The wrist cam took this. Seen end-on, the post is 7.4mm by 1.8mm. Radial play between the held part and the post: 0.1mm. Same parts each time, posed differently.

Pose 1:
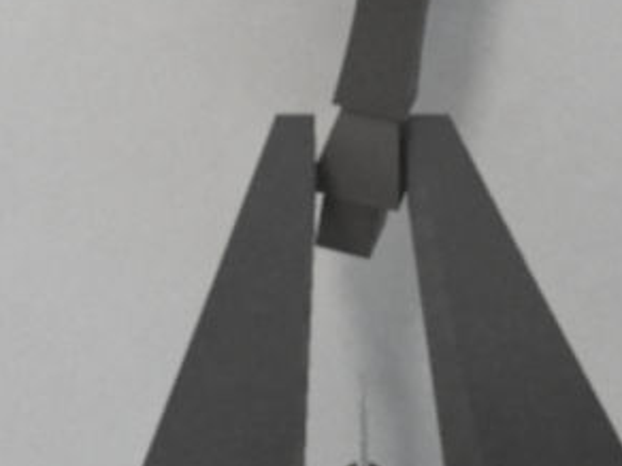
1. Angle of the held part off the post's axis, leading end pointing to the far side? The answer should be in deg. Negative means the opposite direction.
-2

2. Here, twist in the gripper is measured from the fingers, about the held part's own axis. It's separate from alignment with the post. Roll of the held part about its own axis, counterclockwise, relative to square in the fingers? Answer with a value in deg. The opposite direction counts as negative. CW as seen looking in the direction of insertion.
-13

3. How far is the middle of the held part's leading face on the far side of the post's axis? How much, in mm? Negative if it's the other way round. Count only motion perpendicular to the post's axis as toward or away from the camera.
-3.3

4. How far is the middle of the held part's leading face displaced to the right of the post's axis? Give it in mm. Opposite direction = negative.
-1.1
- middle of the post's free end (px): (361, 383)

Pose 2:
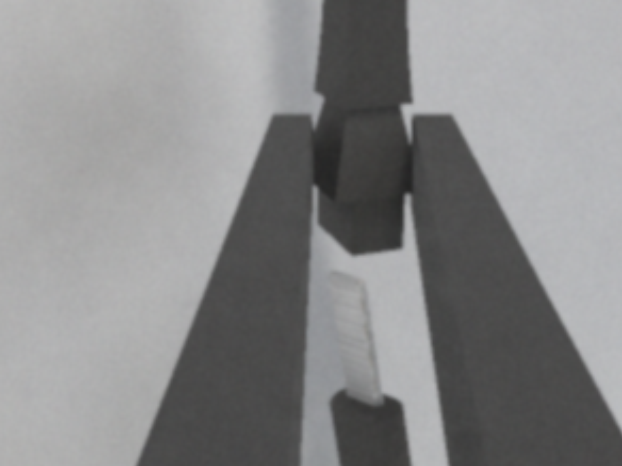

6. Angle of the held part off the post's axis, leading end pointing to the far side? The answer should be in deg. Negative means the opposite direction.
+3

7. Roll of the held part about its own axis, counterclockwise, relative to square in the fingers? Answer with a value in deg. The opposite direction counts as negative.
+22

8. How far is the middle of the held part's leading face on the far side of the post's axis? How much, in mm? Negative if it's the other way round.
-0.2

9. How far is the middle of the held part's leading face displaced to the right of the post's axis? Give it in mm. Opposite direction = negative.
+2.7
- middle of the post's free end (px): (346, 275)

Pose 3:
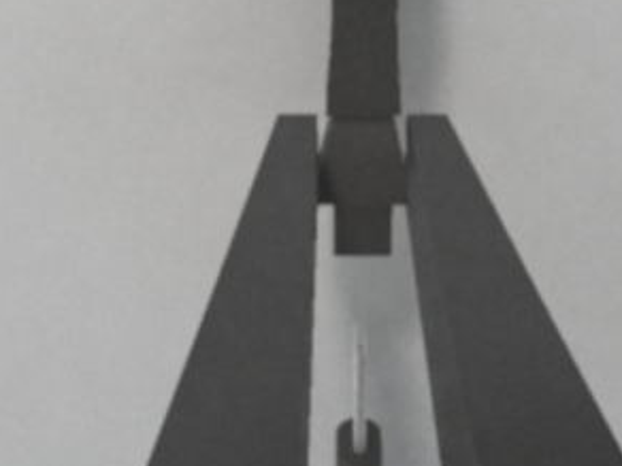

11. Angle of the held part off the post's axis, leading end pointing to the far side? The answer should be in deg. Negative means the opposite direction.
0

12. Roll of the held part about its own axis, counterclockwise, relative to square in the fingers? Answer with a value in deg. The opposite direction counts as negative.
0

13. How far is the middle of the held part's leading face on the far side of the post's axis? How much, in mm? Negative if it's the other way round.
0.0

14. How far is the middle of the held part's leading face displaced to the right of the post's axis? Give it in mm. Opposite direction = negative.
0.0
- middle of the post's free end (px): (360, 332)

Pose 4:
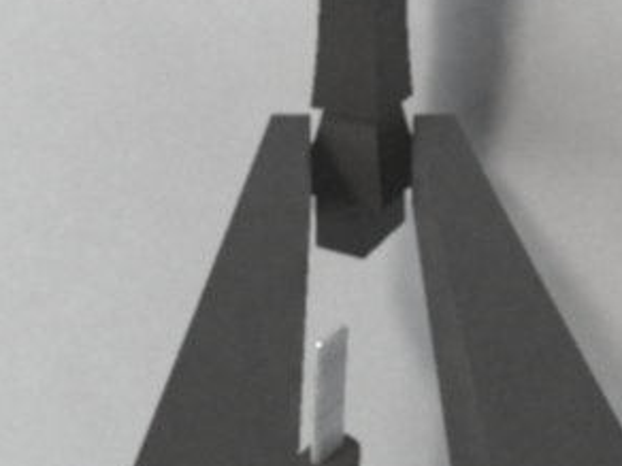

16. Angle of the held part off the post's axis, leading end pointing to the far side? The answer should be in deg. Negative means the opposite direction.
+4

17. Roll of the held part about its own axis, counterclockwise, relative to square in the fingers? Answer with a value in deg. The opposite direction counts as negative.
-29

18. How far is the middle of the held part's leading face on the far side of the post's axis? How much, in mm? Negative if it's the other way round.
+7.6

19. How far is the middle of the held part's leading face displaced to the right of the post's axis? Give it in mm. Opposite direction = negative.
+3.6
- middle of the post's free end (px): (331, 332)

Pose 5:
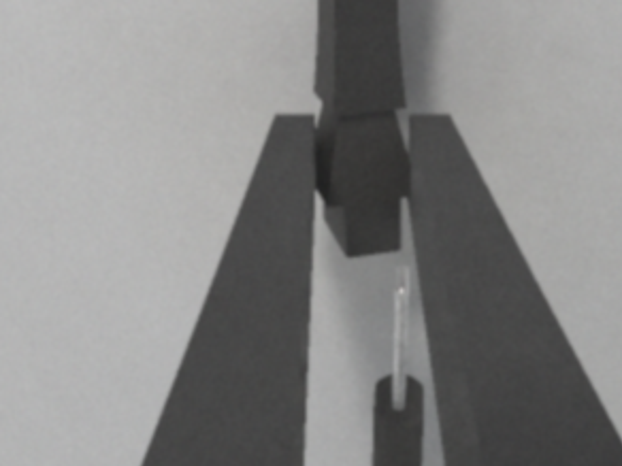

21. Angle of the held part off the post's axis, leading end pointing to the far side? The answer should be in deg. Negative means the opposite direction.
-2

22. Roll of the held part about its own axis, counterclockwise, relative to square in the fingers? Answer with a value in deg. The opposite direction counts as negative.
+15

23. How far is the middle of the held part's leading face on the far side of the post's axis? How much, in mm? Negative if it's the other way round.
+8.0

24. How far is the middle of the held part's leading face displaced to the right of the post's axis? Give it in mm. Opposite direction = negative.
-6.0
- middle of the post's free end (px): (402, 276)

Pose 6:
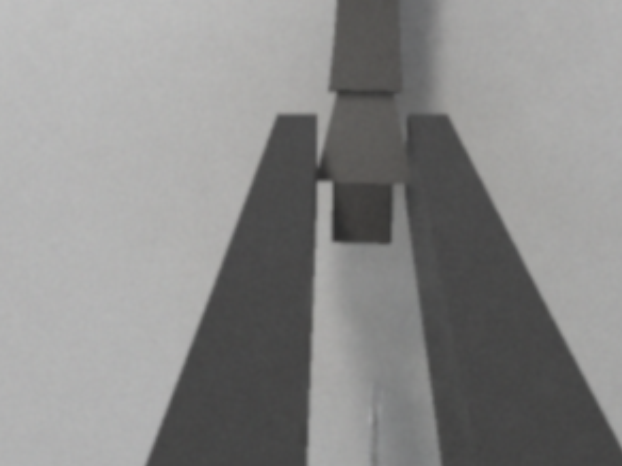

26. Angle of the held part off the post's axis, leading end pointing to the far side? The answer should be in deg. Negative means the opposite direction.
-15

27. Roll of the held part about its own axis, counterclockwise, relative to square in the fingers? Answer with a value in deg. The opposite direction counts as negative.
0

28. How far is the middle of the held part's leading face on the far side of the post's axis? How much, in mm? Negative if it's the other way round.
+0.2

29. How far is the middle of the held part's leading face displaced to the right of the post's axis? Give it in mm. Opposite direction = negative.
-2.7
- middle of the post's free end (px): (375, 392)

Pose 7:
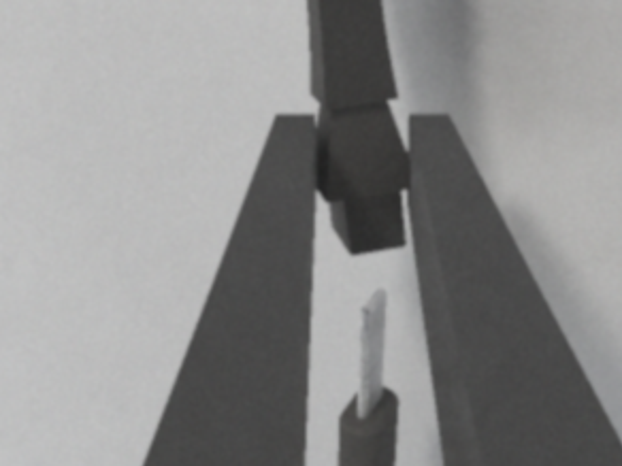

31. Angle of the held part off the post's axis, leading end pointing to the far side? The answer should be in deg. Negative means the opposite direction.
-9

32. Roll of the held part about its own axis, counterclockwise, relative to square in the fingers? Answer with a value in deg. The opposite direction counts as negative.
+12

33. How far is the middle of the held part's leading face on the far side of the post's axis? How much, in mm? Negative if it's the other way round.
-2.6

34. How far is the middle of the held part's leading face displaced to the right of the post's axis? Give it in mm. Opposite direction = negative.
-1.3
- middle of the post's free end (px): (374, 298)

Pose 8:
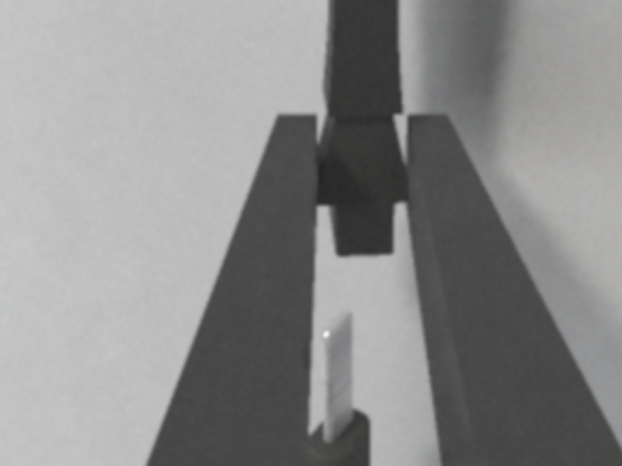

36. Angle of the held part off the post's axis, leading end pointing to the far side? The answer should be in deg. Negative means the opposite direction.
-1

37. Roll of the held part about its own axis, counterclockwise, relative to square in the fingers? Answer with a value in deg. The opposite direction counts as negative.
+4

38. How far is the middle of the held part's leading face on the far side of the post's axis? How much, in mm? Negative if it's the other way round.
+3.7

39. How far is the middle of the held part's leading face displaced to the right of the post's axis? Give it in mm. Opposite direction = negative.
+3.5
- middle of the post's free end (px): (337, 321)
